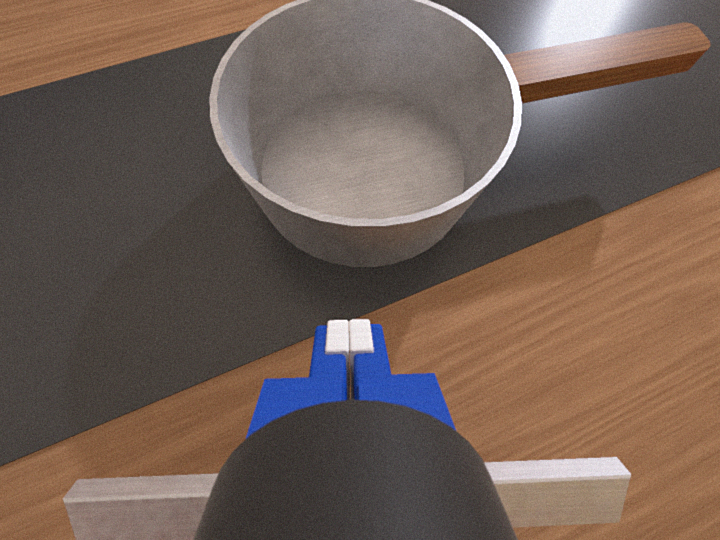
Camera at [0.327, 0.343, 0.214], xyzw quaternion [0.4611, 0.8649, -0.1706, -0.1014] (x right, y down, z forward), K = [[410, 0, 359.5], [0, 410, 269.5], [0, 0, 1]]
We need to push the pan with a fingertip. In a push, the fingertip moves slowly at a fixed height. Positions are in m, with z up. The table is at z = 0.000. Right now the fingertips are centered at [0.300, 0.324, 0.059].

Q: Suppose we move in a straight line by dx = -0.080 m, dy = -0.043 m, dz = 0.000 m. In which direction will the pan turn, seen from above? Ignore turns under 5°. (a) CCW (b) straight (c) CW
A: b

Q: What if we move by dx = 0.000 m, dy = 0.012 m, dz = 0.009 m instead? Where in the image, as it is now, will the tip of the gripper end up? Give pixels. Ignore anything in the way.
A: [376, 361]

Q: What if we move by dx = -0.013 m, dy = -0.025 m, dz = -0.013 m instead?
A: [318, 298]
